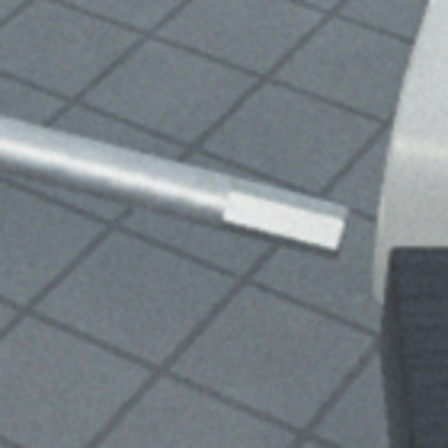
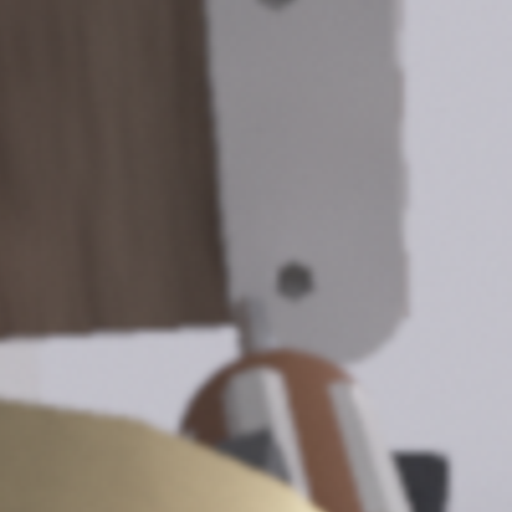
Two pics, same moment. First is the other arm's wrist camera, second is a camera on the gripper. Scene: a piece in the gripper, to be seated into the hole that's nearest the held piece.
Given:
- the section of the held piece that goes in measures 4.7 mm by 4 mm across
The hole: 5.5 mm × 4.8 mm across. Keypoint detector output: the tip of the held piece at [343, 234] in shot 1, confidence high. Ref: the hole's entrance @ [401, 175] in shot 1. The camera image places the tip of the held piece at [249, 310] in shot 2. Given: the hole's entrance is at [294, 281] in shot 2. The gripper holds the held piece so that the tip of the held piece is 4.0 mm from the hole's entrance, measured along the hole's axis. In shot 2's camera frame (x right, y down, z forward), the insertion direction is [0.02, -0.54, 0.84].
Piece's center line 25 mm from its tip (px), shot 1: [61, 160]
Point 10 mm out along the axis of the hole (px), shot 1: [283, 154]
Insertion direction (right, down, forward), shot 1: [0.96, 0.20, -0.18]
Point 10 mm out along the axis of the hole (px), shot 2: [294, 311]
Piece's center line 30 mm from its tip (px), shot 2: [270, 411]
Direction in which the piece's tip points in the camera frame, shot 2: [-0.08, -0.53, 0.84]
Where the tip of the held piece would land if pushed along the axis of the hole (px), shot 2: [249, 298]
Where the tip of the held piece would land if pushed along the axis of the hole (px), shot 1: [390, 243]
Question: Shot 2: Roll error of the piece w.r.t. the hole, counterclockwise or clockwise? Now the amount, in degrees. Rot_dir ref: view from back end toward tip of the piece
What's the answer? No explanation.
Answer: Counterclockwise, 6.8°
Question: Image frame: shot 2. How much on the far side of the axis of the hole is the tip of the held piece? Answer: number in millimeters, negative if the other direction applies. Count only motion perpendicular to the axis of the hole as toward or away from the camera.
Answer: 2.4
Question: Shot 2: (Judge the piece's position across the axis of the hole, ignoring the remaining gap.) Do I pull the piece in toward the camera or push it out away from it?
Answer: Pull it in toward the camera, 2.4 mm.
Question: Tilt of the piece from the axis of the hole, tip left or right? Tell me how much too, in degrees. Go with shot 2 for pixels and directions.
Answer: Left, 5.6°
